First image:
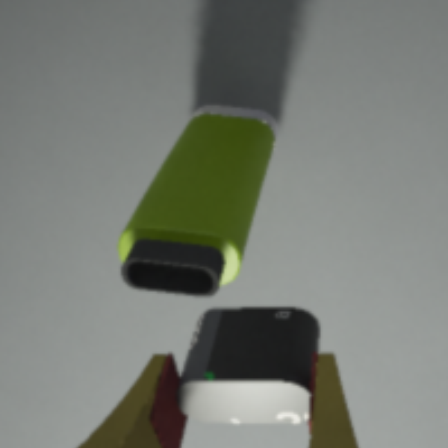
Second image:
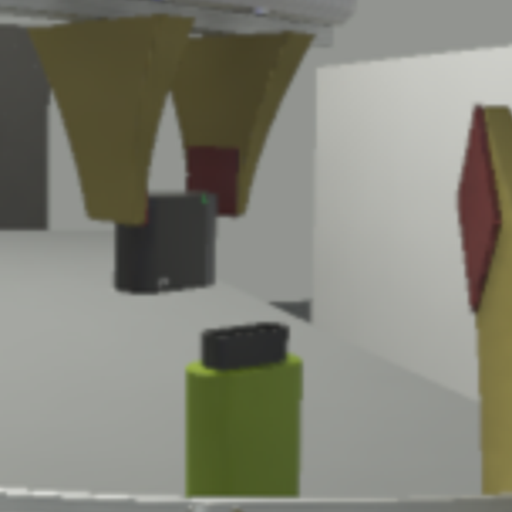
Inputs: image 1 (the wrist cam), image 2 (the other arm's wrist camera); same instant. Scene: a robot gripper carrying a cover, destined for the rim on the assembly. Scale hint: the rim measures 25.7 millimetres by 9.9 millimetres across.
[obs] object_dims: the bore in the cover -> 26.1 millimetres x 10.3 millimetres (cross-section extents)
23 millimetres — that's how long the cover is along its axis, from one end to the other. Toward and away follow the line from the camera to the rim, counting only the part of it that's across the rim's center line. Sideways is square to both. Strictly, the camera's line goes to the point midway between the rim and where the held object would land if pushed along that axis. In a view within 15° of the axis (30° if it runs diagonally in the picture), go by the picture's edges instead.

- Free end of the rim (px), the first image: (169, 278)
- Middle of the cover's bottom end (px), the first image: (258, 327)
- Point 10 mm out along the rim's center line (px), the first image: (159, 304)
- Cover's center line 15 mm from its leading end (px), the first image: (248, 375)
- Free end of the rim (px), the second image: (245, 329)
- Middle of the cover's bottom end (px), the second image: (165, 287)
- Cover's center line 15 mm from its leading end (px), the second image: (166, 225)
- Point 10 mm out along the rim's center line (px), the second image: (246, 291)
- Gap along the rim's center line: 12.8 mm
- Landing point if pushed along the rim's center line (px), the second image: (165, 338)
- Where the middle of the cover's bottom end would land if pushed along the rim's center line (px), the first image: (264, 292)

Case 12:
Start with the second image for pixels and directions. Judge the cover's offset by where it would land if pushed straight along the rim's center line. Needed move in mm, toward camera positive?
-13.2 mm

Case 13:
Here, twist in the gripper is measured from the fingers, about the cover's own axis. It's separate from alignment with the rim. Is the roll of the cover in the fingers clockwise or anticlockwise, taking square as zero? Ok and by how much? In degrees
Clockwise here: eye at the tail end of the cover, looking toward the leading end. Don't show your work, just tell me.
0 deg

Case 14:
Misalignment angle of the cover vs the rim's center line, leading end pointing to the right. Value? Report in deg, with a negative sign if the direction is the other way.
-1

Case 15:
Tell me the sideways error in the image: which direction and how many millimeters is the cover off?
Left, 20.3 mm

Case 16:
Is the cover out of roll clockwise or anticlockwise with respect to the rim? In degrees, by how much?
11 deg anticlockwise

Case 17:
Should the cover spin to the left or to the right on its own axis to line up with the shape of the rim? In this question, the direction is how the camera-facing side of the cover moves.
Left
